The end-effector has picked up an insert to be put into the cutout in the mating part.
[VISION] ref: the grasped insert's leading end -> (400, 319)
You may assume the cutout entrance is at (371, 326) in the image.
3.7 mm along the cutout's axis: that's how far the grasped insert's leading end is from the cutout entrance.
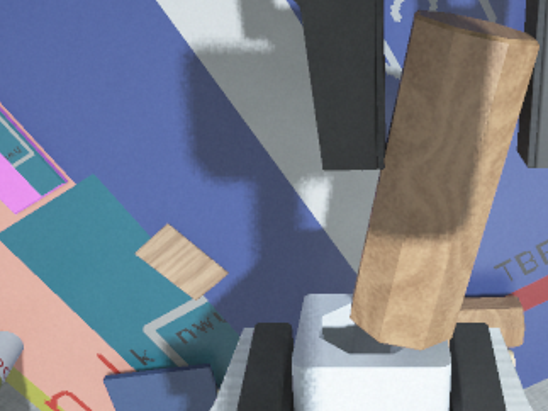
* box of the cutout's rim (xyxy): [319, 302, 423, 353]
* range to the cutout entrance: 11.9 cm
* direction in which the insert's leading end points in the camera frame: [-0.20, 0.88, 0.42]
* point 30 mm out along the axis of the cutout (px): (371, 160)
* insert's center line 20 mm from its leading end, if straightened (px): (402, 207)
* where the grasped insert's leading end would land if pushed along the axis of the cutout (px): (399, 338)

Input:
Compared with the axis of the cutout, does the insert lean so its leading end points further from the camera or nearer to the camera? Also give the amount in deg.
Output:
3° further

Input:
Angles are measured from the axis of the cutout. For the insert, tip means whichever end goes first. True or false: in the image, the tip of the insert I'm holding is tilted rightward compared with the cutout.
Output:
False

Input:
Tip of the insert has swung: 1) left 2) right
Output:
1

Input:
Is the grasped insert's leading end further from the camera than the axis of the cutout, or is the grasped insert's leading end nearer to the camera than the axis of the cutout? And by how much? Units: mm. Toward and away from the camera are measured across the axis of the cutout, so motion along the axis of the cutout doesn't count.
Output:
4.0 mm nearer

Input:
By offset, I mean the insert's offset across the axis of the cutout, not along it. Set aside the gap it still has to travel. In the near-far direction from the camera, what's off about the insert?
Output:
It's too near the camera.

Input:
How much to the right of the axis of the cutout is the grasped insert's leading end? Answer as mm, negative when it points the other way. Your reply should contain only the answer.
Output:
4.9

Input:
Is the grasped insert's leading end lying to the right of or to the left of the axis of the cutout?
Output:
right
